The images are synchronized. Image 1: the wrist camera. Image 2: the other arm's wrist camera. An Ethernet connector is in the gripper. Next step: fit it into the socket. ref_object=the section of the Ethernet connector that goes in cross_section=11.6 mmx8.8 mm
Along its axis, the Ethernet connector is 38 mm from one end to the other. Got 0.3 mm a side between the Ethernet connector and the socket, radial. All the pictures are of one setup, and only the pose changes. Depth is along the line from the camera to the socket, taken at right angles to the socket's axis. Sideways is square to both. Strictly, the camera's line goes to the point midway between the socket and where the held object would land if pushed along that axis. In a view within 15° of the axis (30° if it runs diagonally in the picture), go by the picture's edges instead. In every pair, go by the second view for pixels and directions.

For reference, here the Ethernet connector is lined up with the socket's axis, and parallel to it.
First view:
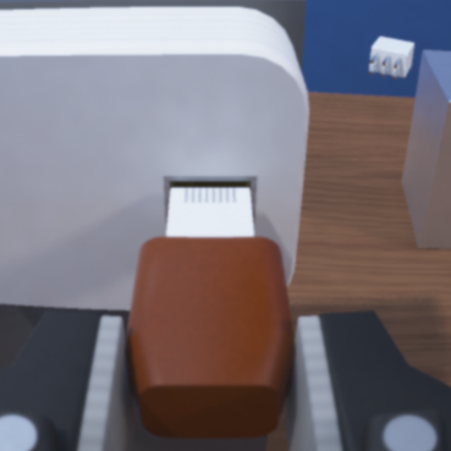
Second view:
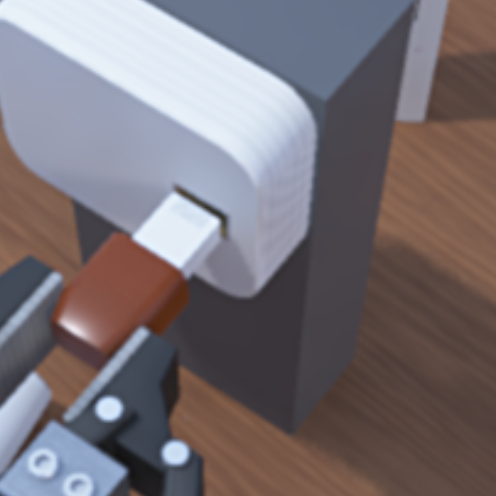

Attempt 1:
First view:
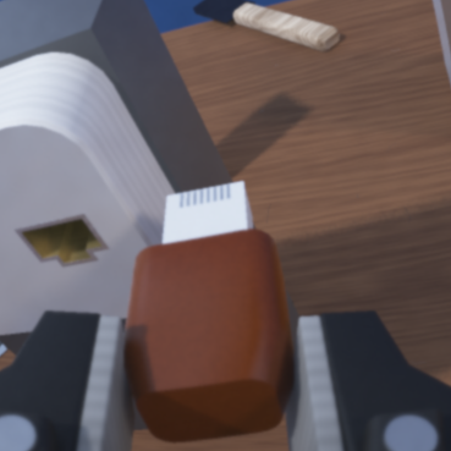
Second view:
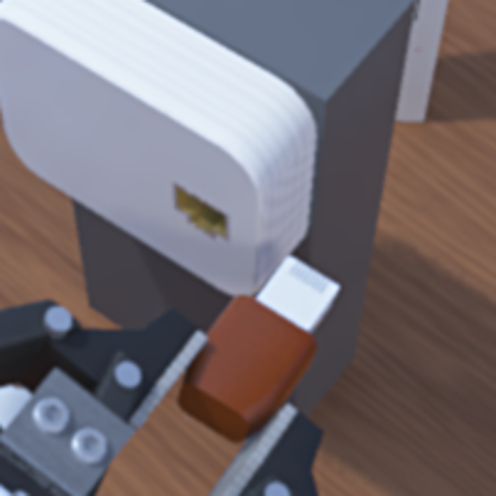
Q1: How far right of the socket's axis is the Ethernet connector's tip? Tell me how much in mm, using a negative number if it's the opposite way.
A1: +25
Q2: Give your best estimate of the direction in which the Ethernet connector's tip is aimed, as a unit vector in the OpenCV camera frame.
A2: [0.50, -0.73, 0.46]
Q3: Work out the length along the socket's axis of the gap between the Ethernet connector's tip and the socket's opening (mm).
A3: 1 mm

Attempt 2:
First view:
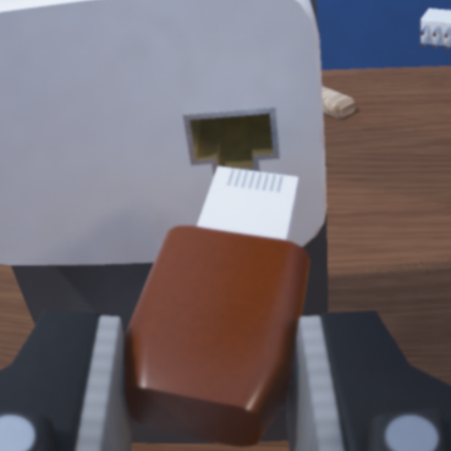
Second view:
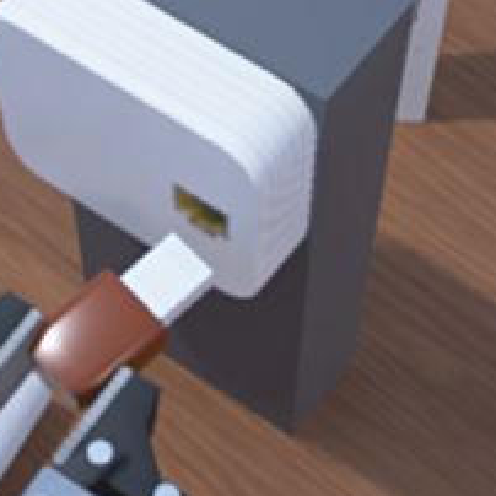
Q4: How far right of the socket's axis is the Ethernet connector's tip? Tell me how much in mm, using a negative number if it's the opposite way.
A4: +5
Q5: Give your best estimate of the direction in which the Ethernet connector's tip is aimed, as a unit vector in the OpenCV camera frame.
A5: [0.73, -0.67, 0.15]
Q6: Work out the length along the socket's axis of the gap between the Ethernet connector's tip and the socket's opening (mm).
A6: 8 mm

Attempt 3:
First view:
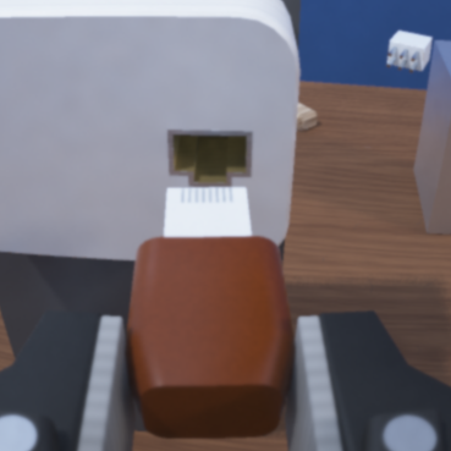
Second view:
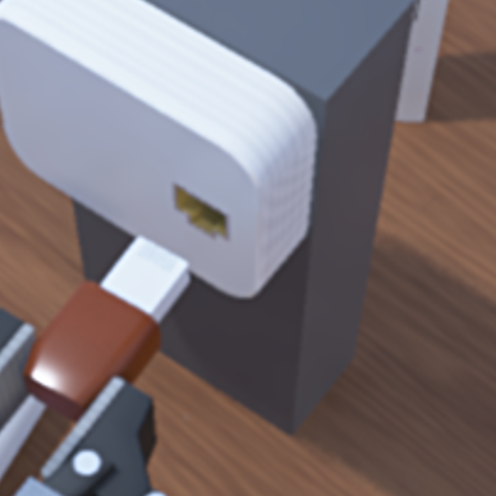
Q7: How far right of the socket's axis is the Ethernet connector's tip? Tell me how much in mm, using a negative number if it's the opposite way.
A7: +1
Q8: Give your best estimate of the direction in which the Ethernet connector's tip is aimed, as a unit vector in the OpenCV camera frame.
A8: [0.54, -0.78, 0.32]
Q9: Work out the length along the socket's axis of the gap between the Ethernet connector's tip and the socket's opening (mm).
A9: 12 mm

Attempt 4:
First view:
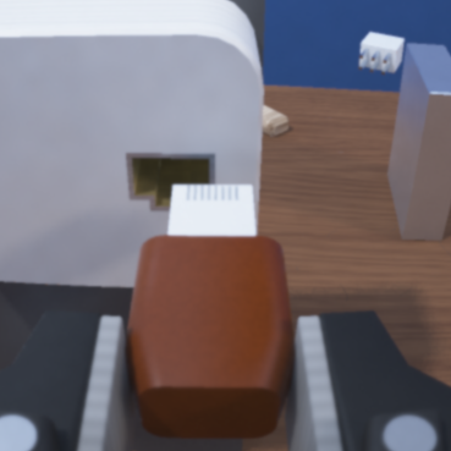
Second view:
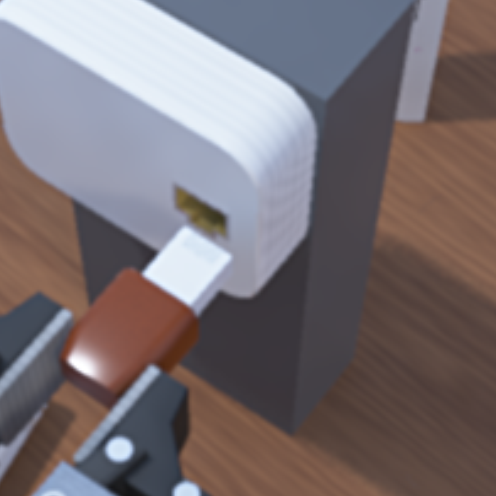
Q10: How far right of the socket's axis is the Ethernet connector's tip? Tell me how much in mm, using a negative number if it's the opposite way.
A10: +6
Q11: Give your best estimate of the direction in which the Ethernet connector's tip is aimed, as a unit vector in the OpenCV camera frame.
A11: [0.60, -0.75, 0.29]
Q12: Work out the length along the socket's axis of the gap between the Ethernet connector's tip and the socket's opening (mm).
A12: 6 mm
